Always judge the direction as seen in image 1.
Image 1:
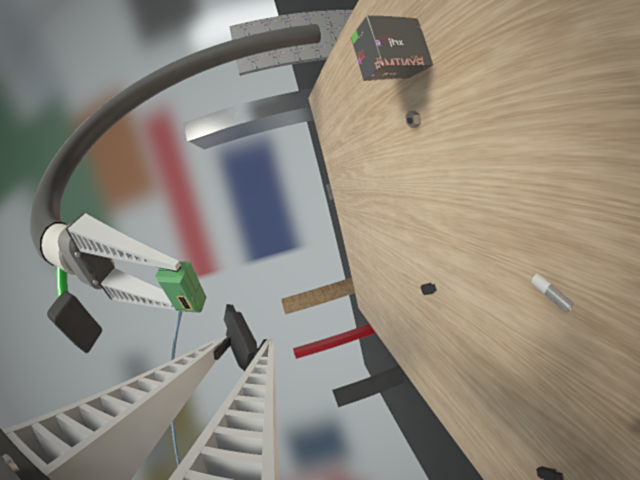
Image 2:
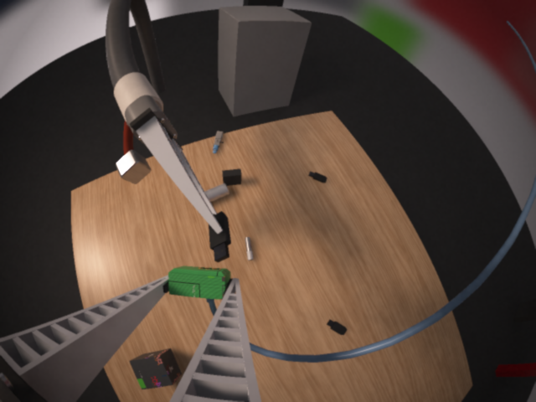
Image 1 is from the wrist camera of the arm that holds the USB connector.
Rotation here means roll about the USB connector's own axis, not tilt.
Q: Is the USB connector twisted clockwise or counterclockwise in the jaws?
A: Clockwise
